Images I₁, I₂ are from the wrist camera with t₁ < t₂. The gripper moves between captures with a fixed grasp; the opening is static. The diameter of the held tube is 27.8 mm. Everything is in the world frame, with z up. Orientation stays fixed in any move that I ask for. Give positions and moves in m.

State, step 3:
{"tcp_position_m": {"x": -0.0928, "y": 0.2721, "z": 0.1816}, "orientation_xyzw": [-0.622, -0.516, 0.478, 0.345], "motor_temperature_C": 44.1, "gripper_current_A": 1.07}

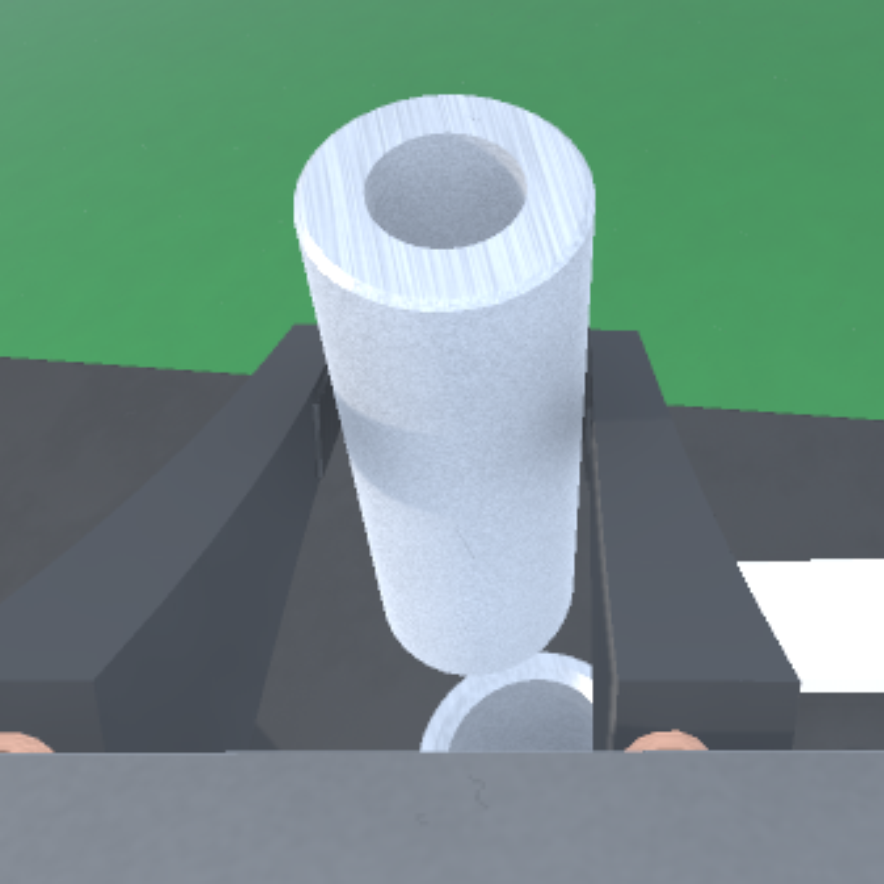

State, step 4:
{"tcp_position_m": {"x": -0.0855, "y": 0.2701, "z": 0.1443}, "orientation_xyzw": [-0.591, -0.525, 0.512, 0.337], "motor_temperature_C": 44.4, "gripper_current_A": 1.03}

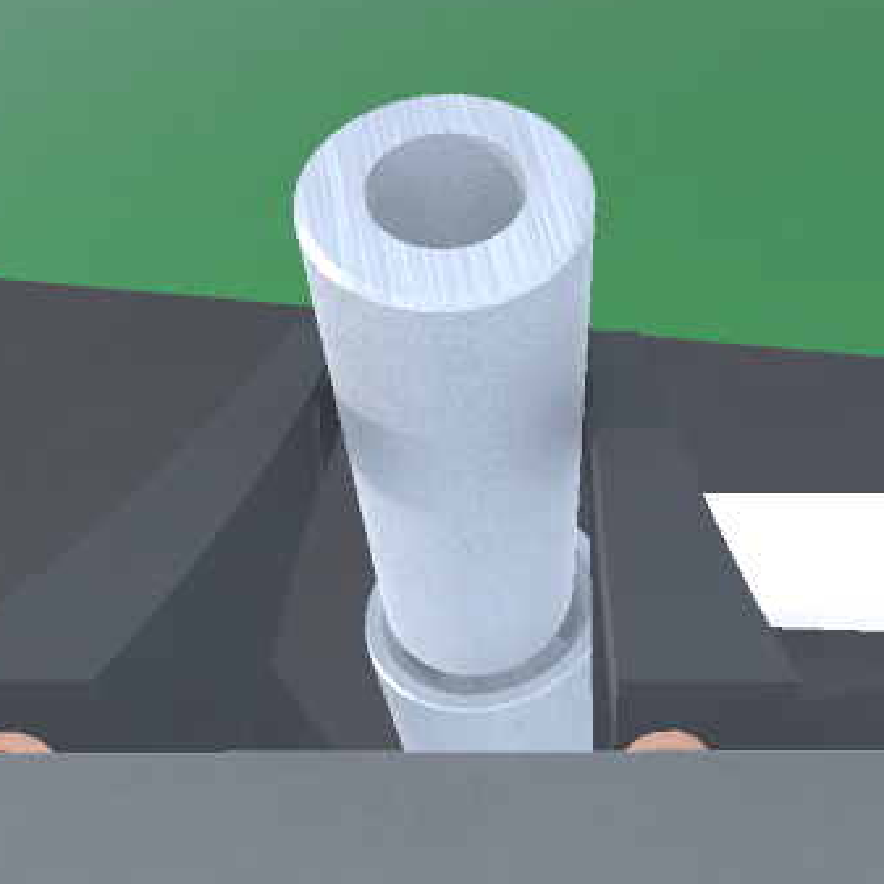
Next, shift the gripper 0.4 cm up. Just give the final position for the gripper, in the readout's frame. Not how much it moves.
{"x": -0.0855, "y": 0.2701, "z": 0.1483}
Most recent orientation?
[-0.591, -0.525, 0.512, 0.337]
